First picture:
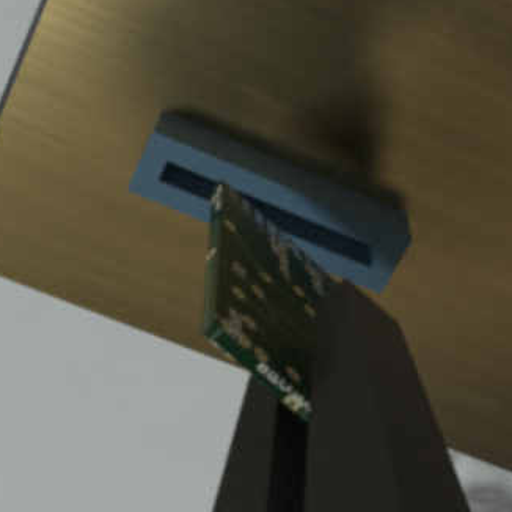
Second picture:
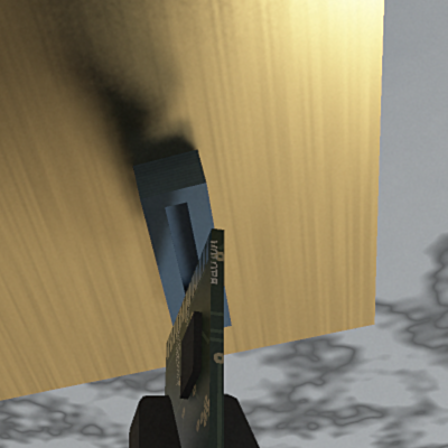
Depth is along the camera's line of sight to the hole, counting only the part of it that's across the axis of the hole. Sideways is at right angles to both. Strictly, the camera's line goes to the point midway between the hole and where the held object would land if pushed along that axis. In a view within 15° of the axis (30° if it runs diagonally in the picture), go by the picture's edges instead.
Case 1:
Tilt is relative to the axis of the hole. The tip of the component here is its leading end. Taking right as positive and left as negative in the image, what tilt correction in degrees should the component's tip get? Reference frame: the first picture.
5°

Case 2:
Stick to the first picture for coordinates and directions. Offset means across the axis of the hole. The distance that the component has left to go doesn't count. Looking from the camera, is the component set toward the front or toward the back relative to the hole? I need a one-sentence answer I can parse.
It is set toward the back.

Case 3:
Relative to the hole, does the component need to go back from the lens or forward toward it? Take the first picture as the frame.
Forward toward the lens, 1 mm.

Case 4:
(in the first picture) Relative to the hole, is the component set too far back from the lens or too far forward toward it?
Too far back from the lens, 1 mm.

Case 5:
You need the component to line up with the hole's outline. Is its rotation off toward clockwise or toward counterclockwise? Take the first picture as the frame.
It's off toward clockwise.

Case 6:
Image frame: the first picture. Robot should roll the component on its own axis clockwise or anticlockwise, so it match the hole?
anticlockwise

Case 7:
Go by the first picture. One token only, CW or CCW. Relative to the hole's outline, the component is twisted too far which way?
CW

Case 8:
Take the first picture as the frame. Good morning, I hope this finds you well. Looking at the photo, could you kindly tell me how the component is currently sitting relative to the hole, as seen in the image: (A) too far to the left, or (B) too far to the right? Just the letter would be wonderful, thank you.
B

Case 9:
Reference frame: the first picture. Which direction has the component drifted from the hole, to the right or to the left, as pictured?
It has drifted to the right.

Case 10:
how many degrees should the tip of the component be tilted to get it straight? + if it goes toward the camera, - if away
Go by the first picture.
+10°
